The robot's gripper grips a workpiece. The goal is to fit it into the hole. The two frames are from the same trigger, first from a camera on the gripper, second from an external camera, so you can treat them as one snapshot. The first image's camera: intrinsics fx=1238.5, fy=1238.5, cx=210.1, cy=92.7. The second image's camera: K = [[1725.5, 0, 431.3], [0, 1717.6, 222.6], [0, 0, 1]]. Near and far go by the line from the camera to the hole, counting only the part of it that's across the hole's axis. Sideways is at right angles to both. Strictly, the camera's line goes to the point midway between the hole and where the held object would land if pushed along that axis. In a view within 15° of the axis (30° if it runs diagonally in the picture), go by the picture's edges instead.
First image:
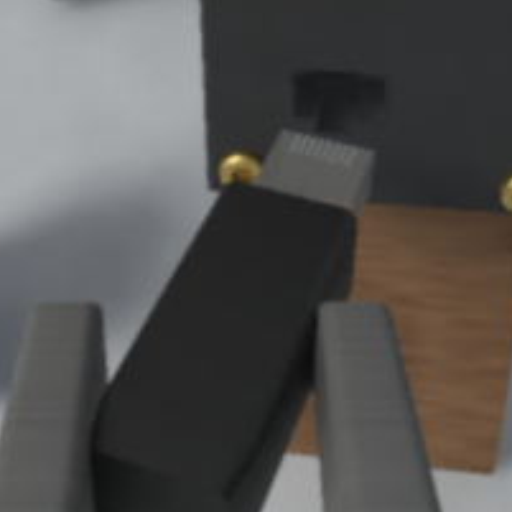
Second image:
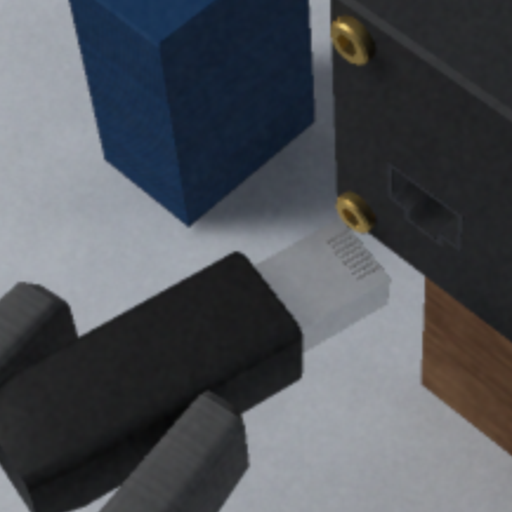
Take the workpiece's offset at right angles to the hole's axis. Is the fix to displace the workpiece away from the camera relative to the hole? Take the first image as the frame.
No
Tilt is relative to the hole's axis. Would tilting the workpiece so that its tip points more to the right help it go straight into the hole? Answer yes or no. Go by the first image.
no
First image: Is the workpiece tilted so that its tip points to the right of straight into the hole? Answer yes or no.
yes
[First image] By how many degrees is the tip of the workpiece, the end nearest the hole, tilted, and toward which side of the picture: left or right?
12.3° to the right
